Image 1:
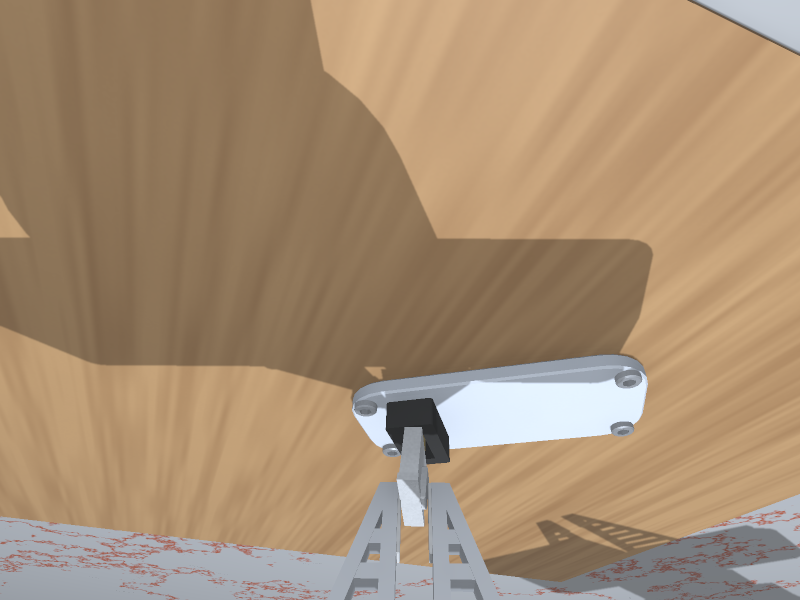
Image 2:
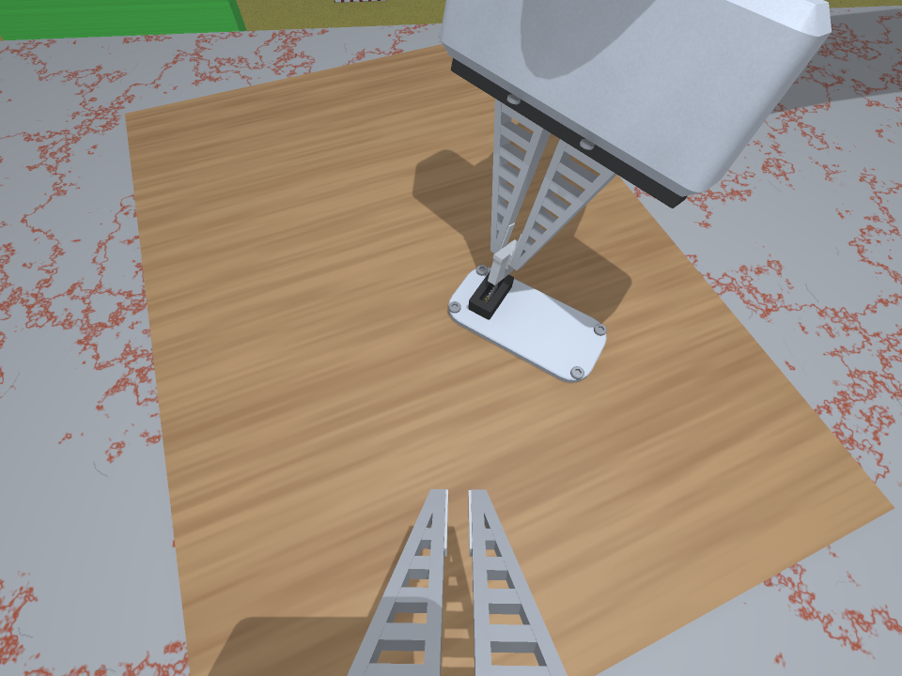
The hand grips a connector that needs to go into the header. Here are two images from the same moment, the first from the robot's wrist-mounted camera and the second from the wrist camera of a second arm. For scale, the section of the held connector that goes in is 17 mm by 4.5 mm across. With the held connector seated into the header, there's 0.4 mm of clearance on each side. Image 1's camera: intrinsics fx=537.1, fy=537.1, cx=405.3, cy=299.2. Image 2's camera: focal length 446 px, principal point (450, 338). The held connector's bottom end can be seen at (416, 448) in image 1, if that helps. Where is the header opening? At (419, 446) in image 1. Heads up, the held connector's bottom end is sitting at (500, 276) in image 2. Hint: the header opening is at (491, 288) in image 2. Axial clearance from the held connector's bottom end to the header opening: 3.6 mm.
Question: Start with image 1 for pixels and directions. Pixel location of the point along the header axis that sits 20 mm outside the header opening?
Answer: (419, 519)
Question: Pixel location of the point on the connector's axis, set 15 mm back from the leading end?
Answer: (411, 497)
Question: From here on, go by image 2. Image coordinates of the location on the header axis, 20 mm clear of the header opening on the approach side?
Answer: (496, 264)
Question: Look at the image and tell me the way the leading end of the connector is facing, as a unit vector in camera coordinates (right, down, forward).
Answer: [-0.15, 0.66, 0.73]
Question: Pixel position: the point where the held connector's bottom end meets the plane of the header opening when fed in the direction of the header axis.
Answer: (499, 280)
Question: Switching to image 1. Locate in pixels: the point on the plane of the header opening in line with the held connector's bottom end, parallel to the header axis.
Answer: (416, 435)
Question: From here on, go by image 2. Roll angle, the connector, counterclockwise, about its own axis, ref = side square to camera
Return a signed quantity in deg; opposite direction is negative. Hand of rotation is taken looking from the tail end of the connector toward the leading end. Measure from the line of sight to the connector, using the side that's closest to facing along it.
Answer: -23
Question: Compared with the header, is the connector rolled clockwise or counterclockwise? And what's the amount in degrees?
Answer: clockwise, 8°
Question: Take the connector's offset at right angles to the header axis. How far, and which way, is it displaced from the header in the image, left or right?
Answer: 3.1 mm right
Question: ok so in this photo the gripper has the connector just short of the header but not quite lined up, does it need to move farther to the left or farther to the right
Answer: farther to the left
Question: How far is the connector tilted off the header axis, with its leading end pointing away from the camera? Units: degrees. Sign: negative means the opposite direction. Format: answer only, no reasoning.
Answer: -15
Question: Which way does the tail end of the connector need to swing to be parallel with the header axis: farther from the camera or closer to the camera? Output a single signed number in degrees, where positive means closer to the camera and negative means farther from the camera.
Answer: +15
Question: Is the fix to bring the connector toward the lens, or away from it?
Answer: Toward the lens, 6.1 mm.
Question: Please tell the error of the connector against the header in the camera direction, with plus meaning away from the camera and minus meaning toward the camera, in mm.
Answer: +6.1 mm
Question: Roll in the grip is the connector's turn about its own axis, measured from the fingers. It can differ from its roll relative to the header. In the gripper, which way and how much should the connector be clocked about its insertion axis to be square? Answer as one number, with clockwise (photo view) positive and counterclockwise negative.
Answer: 5°
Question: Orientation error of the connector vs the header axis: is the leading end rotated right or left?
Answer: left
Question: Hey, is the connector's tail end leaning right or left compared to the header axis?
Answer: right
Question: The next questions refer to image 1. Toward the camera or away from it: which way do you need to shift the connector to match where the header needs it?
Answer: Away
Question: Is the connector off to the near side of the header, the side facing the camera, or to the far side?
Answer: near
